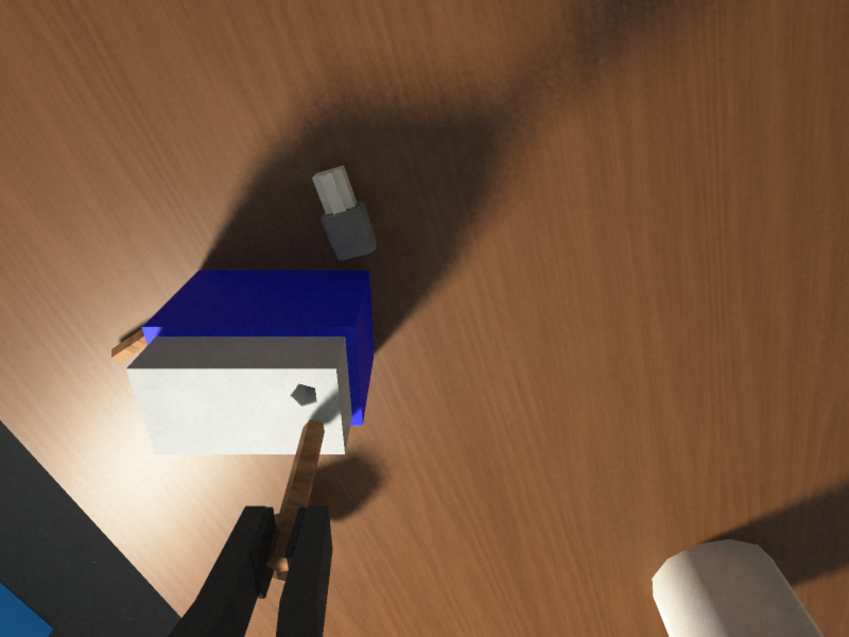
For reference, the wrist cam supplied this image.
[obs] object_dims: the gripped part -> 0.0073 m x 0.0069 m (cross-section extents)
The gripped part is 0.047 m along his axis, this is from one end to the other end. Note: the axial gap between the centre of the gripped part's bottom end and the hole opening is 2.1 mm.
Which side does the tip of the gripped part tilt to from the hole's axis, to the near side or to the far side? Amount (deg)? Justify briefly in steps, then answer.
If it were straight, the gripped part would be seen about 42° from end-on
It's seen about 47° from end-on
Its rear end leans 47 - 42 = 5° to the far side, so its tip points to the near side
Answer: near side, 5°
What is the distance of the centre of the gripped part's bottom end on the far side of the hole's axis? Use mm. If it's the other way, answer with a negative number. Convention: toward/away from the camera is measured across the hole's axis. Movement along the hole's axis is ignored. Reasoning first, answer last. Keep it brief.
Tip at (314, 427), hole at (304, 395)
Gap along the axis ≈ 2.1 mm
Pushed straight in, it lands at (315, 423)
Its miss has a component of 24.1 px to the far side
Scale that way ≈ 2.39 px/mm
Offset = 24.1 / 2.39 = 10.1 mm
Answer: 10.1
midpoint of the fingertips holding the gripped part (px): (289, 529)
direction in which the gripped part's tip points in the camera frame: [0.00, -0.56, 0.83]
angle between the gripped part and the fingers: 10°
